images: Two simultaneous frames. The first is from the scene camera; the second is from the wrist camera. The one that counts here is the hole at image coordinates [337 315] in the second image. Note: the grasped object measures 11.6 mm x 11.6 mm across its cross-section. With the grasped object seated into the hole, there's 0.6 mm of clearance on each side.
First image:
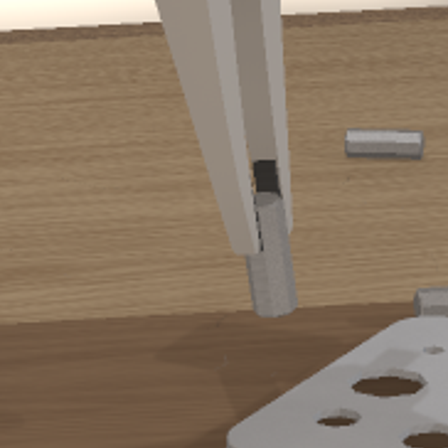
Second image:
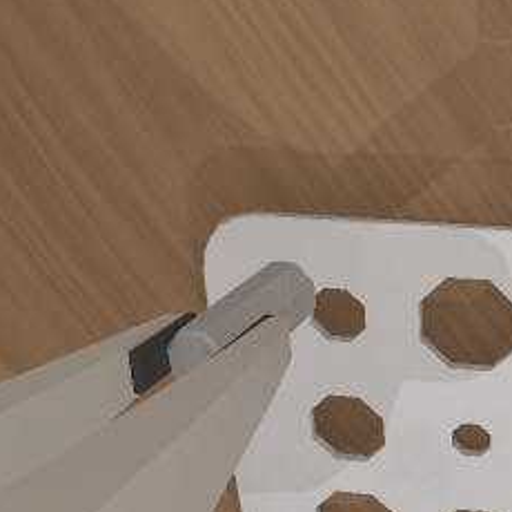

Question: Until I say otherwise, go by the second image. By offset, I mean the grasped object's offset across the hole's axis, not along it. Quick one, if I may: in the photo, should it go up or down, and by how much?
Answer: Down, 18.9 mm

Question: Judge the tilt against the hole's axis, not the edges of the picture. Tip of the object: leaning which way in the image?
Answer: Right

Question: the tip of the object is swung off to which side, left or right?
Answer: right

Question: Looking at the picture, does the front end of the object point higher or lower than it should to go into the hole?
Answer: lower

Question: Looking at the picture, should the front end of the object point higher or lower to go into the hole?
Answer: higher
